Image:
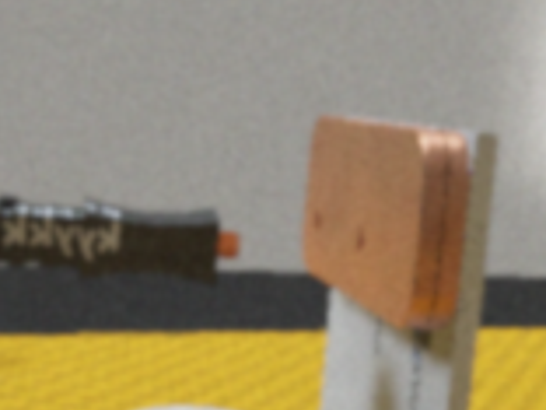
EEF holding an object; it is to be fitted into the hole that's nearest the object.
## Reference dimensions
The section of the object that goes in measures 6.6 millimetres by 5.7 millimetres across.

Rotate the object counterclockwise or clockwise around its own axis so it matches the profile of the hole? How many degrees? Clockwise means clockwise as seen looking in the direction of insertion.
Can't tell exactly from this view: probably between 34.0° clockwise and 24.0° counterclockwise. I'd look again from closer, or from another side.
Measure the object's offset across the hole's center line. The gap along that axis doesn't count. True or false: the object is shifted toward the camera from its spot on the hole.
False
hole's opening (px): (360, 240)
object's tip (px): (238, 247)
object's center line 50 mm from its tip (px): (7, 232)
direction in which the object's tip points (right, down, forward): [0.93, 0.05, 0.37]
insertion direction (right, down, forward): [0.90, 0.05, 0.44]
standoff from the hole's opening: 25.7 mm
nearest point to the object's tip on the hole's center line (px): (250, 232)
